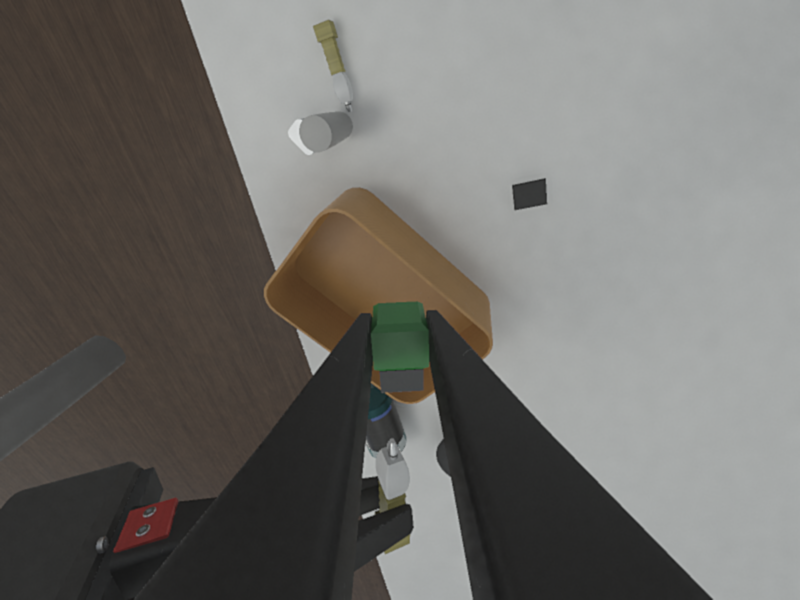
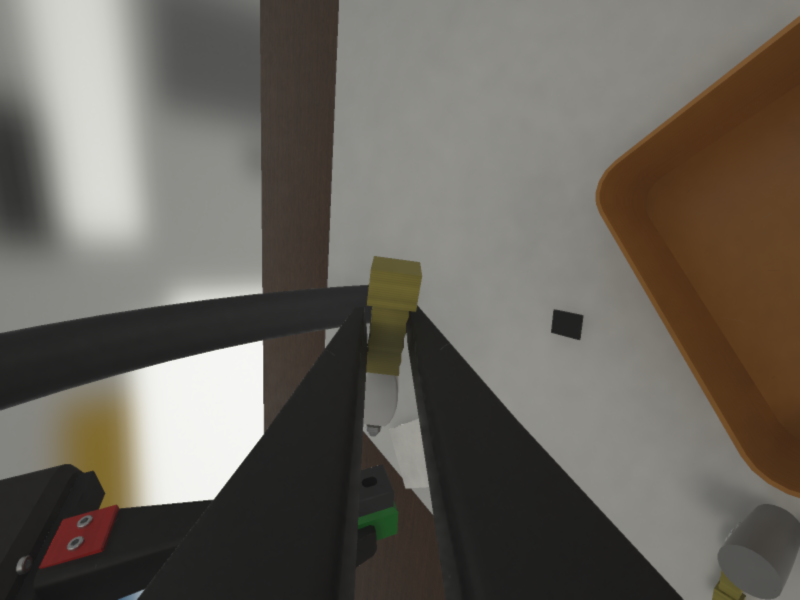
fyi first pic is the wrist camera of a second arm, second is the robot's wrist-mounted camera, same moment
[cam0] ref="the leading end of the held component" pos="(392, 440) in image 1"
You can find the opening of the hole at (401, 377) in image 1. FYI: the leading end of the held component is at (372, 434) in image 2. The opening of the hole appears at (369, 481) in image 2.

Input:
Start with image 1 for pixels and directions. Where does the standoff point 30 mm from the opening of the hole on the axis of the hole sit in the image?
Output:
(404, 445)

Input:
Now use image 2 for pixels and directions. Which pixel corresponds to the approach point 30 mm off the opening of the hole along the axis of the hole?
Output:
(370, 418)

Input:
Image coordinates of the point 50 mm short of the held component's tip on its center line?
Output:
(391, 299)

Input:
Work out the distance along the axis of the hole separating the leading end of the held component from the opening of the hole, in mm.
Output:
27 mm

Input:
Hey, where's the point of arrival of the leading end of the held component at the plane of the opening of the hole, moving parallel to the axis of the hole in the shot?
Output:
(371, 491)

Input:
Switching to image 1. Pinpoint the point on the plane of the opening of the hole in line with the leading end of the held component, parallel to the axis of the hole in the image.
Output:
(388, 379)

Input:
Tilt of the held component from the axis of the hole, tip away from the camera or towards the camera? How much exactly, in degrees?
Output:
Towards, 5°

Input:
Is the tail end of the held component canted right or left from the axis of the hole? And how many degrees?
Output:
Left, 3°

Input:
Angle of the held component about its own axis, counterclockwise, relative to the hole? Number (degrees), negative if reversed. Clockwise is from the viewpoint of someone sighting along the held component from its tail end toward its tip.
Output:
-21

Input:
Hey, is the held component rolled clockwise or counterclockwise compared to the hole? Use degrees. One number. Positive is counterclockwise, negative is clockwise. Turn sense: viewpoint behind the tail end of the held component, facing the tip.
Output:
-21

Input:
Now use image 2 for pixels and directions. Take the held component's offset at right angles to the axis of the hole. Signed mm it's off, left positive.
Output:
-1 mm

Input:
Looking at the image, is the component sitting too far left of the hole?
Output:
No
